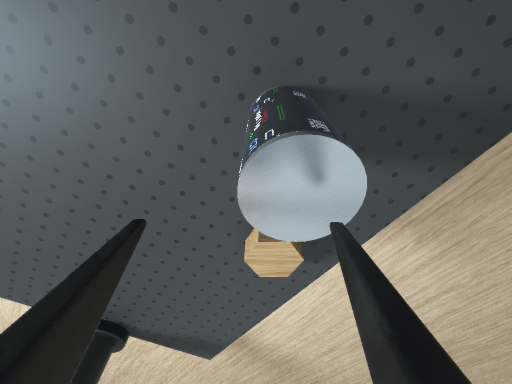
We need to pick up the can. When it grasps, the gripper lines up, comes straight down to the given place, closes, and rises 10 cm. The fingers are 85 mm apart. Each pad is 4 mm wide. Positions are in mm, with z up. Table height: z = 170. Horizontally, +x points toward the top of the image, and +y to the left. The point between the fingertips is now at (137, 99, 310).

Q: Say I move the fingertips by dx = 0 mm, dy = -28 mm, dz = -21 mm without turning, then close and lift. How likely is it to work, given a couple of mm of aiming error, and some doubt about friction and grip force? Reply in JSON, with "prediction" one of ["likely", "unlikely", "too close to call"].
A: {"prediction": "too close to call"}
